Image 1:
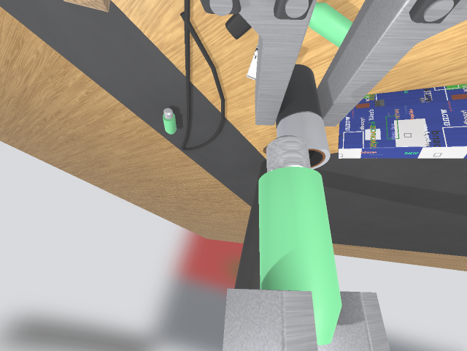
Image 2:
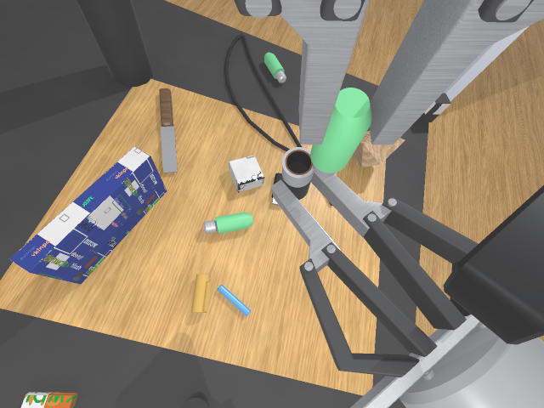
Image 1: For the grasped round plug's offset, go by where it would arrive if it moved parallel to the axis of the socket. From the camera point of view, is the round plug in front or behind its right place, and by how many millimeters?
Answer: In front, 13.1 mm
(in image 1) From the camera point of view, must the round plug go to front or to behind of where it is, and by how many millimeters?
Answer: To behind, 13.1 mm
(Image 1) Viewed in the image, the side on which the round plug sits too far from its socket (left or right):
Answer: Left
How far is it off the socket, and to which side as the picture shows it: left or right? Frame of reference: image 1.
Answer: 5.4 mm to the left
